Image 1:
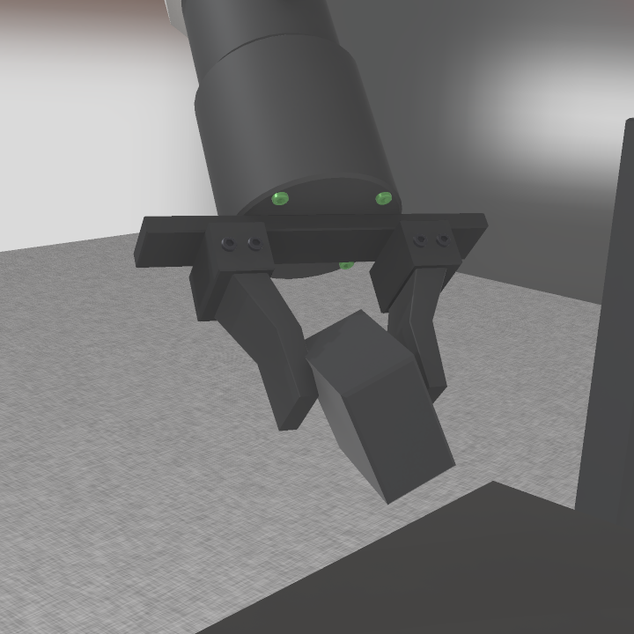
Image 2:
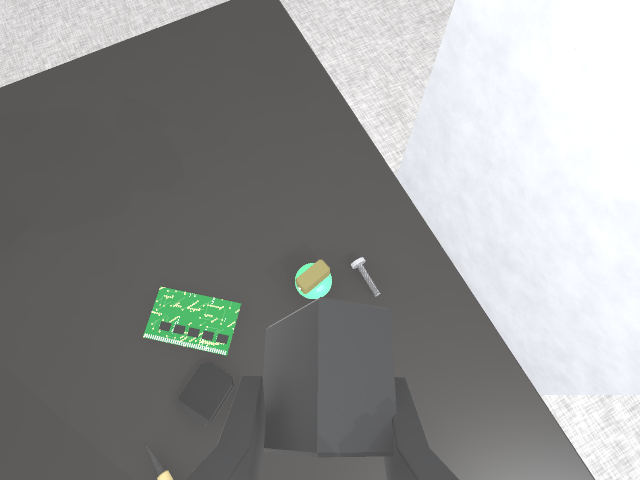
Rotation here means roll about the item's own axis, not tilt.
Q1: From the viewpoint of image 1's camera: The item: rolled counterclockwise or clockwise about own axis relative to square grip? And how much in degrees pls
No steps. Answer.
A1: 27° counterclockwise
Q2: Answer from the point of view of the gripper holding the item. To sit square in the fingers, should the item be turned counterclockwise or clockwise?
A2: Counterclockwise
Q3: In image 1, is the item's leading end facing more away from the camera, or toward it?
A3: Toward
